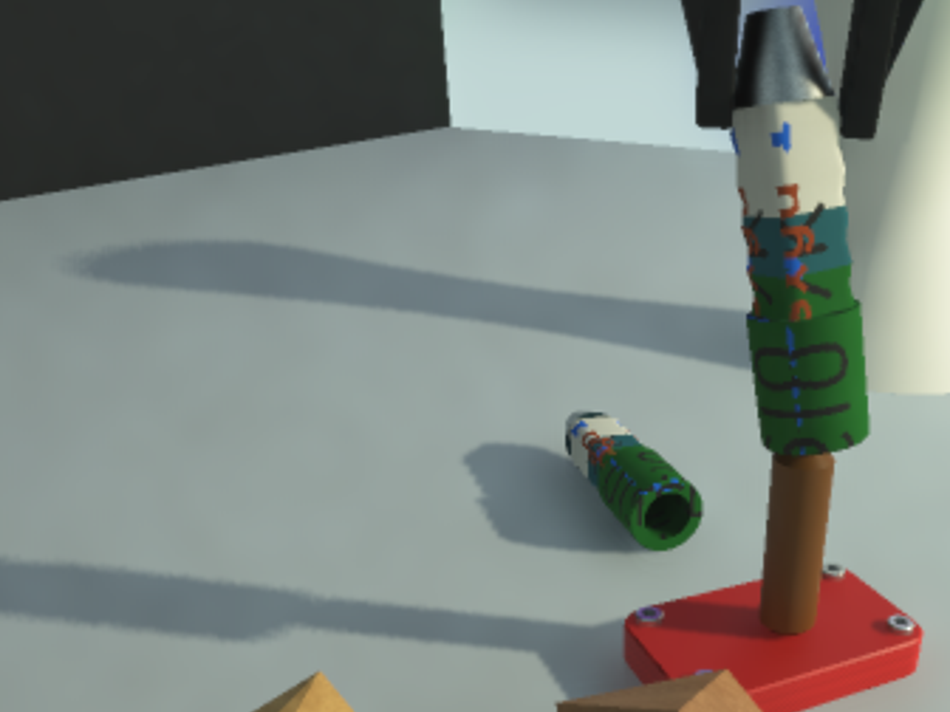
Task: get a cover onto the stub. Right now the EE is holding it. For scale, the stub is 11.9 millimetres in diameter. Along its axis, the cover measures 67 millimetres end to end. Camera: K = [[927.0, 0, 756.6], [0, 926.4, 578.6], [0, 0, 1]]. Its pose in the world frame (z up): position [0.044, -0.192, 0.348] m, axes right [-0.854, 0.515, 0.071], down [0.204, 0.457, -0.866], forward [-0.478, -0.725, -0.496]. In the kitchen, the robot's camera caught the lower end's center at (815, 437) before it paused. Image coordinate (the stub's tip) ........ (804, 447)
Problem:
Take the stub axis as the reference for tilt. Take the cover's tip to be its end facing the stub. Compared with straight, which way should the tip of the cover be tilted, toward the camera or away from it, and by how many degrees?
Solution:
Away from the camera, 2°
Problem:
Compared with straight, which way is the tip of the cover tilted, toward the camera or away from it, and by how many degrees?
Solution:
Toward the camera, 2°
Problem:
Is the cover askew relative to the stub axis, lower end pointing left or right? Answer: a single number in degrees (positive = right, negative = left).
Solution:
11
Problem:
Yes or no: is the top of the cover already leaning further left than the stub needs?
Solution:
yes
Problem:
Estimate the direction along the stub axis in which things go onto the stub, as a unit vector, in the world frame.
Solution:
[0.00, 0.00, -1.00]
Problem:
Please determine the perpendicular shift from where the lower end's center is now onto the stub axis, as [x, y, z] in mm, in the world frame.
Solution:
[-0.1, -3.2, 0.0]
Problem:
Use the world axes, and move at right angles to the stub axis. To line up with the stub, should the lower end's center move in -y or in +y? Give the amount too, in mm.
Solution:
3.2 mm -y
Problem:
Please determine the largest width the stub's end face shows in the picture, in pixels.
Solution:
42
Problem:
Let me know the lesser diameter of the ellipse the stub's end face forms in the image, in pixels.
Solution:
15
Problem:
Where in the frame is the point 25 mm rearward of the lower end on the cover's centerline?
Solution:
(801, 297)
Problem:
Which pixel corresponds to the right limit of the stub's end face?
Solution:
(825, 449)
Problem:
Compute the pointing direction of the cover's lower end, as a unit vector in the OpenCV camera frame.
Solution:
[0.12, 0.89, 0.44]
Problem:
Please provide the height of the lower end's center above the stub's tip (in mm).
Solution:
3.2
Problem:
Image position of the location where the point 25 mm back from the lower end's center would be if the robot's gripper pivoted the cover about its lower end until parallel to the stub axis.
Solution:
(830, 298)
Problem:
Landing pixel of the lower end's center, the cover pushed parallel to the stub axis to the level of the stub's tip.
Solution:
(813, 453)
